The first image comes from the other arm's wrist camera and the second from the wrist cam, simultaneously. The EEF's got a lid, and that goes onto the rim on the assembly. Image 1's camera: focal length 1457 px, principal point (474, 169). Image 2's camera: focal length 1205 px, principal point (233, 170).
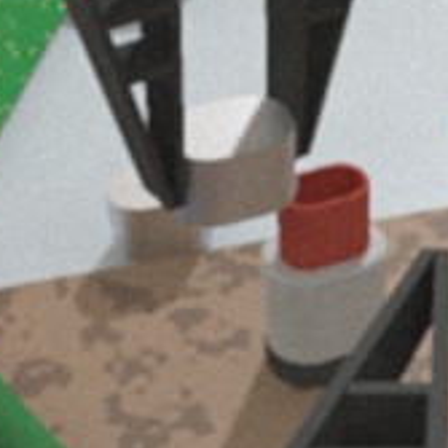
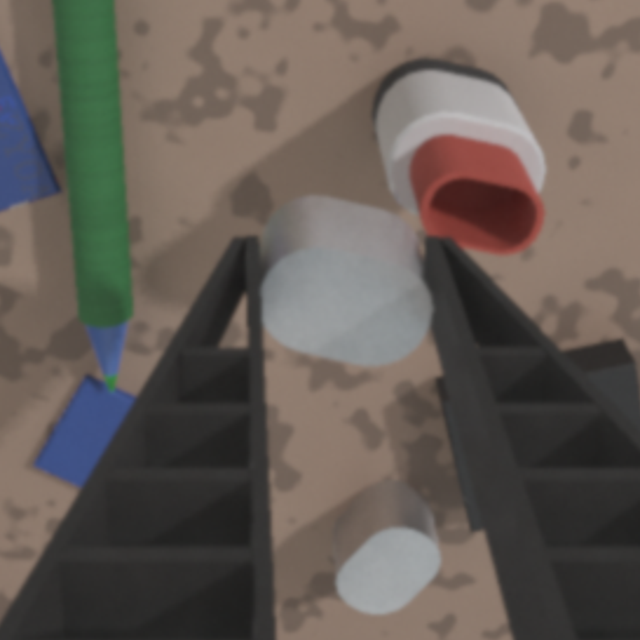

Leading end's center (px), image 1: (232, 195)
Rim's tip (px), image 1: (323, 185)
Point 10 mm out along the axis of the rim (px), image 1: (322, 138)
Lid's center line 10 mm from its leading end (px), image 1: (230, 147)
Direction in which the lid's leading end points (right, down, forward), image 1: [-0.06, 0.79, 0.61]
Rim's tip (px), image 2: (482, 214)
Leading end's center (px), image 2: (339, 251)
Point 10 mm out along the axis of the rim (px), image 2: (495, 247)
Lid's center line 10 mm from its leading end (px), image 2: (343, 290)
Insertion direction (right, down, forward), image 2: [0.02, -0.39, 0.92]
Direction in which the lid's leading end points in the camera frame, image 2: [0.03, -0.42, 0.91]
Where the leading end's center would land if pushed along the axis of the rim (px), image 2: (336, 225)
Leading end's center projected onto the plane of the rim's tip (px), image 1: (235, 232)
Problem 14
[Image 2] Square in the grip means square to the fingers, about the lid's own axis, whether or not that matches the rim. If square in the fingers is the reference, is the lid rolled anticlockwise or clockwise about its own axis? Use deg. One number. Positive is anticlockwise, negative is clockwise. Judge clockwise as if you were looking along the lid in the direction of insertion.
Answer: -14
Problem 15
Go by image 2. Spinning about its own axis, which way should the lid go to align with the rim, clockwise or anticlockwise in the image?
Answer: It should go anticlockwise.
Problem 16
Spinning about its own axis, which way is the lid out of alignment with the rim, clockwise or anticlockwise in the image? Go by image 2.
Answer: It's out clockwise.
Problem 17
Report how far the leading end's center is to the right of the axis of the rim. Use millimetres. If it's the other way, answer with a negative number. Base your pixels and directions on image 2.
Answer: -20
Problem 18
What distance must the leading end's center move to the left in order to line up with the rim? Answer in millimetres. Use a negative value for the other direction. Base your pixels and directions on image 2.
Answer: -20
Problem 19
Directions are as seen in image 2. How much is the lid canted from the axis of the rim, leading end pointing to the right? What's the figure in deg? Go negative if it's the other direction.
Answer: 1
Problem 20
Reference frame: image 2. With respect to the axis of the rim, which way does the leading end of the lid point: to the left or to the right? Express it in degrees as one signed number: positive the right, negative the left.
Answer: 1
